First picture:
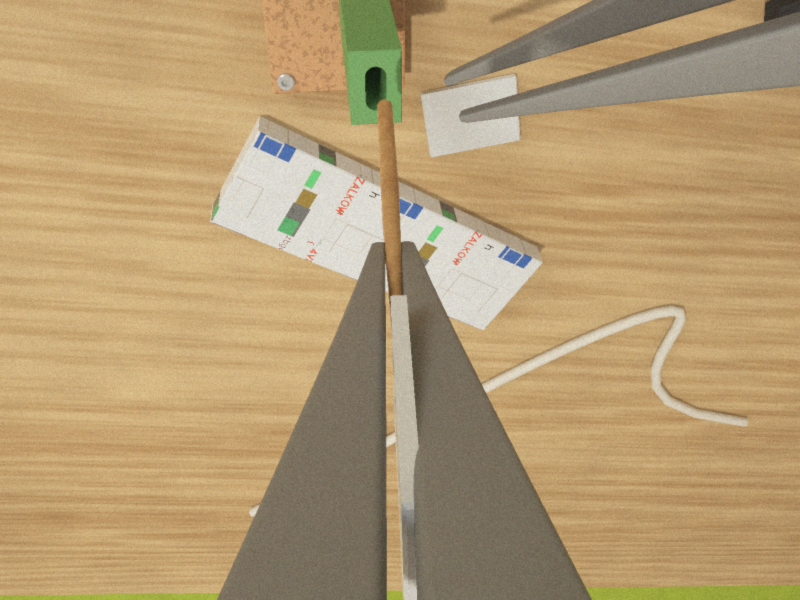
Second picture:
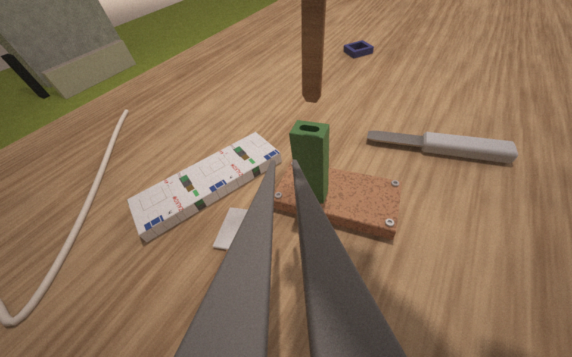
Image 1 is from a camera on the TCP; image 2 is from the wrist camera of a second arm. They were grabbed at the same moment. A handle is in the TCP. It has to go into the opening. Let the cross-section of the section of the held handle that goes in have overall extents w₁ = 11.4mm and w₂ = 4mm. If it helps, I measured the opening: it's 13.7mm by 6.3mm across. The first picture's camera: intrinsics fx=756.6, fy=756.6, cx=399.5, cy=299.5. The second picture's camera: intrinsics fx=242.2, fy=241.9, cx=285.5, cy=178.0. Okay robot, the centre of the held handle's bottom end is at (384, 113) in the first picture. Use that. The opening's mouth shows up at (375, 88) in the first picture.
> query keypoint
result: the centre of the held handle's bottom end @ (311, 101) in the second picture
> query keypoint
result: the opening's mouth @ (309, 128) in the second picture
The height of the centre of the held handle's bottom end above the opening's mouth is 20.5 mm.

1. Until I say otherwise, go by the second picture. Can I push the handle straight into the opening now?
No. Swing the handle's tail end 4° left and 2° closer to the camera, pivoting on its leading end. Shift the handle 2.2 mm left and 1.7 mm farther from the camera. Then guide it straight in.
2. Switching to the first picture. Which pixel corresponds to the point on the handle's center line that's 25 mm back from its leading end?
(387, 157)
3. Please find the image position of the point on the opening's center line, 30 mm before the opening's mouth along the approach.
(384, 139)
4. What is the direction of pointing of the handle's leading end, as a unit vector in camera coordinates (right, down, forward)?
[-0.04, -0.62, 0.78]
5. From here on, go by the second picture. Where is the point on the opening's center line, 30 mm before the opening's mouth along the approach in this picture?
(306, 85)
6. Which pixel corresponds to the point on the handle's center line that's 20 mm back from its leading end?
(312, 66)
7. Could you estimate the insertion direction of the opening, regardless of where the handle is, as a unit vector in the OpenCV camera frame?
[0.12, 0.66, 0.74]
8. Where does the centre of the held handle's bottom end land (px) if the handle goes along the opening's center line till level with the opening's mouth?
(312, 129)
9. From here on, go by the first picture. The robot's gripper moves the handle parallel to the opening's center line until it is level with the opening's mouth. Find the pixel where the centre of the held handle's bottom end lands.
(378, 80)
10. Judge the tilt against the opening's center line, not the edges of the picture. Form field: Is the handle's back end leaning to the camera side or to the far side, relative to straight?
The back end leans 3° to the camera side.
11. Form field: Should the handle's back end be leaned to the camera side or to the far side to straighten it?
The back end should be leaned 3° to the far side.
